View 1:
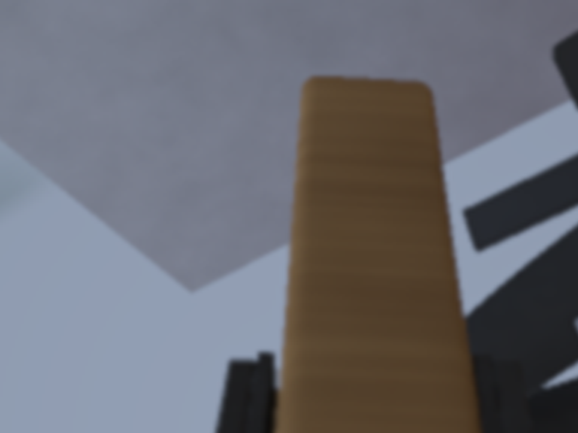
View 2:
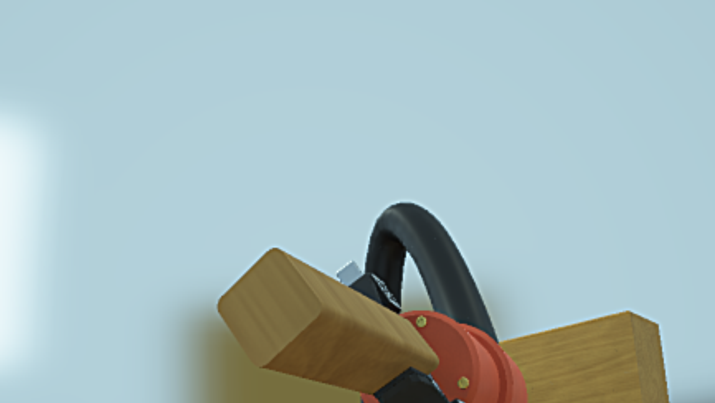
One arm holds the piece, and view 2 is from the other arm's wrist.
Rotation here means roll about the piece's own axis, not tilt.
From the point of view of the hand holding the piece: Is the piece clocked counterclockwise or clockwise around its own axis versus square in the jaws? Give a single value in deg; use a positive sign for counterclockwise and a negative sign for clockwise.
-5
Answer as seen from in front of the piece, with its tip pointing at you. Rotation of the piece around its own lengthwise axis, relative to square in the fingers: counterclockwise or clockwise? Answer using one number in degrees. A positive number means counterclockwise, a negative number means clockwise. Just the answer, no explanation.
5
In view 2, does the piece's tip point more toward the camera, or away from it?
toward
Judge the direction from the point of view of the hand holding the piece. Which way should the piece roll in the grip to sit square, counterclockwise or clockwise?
counterclockwise
